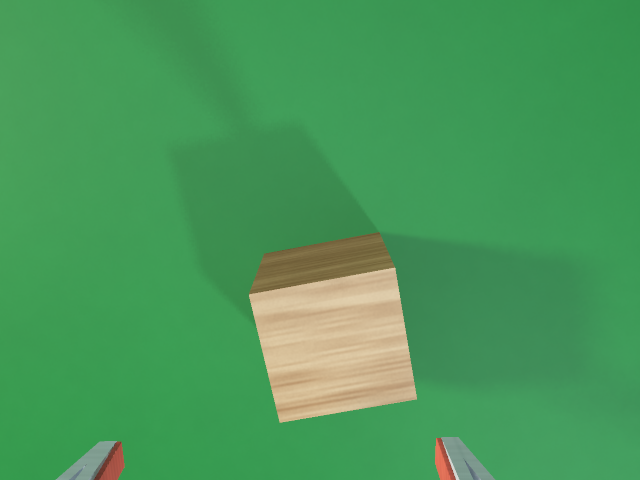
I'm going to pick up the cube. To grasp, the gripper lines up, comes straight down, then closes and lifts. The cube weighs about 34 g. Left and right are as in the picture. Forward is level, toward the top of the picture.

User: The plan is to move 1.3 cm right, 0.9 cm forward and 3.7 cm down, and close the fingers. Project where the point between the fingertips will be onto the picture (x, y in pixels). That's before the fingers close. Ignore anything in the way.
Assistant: (335, 338)

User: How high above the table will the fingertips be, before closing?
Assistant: 3.3 cm

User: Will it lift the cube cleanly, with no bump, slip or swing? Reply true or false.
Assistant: true
